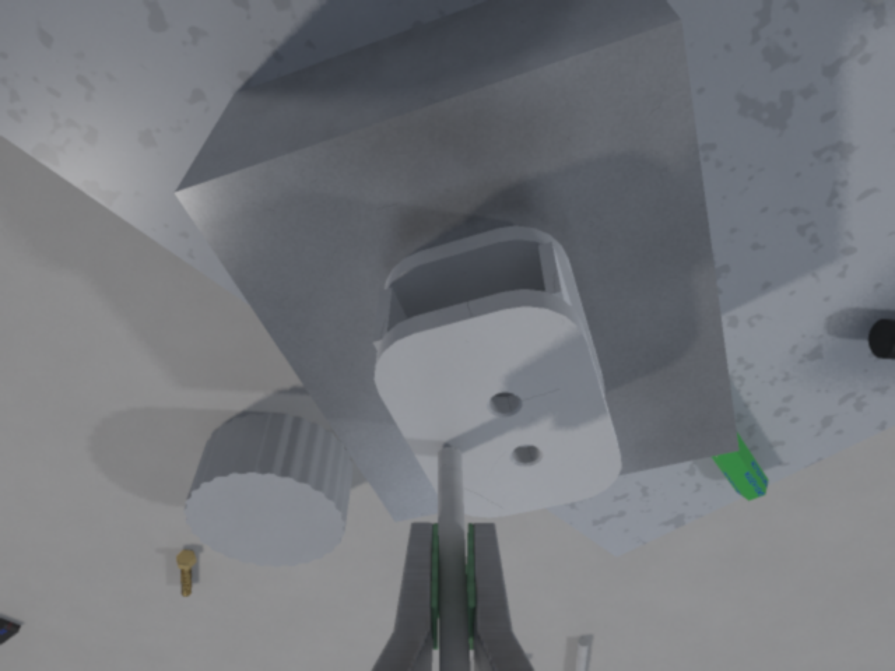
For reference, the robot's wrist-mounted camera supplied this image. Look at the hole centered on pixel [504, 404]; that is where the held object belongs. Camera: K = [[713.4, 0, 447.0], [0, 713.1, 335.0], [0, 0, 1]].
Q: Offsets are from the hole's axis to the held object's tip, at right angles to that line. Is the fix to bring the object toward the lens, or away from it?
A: Toward the lens, 13.5 mm.
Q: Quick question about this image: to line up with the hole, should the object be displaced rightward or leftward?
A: It should be displaced rightward.
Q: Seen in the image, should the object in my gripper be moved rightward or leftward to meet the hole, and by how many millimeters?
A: Rightward, 11.9 mm
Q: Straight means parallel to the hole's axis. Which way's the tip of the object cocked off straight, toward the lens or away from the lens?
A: Toward
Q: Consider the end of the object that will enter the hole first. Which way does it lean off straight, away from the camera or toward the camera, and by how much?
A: Toward the camera, 3°
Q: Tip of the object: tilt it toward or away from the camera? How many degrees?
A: Away, 3°
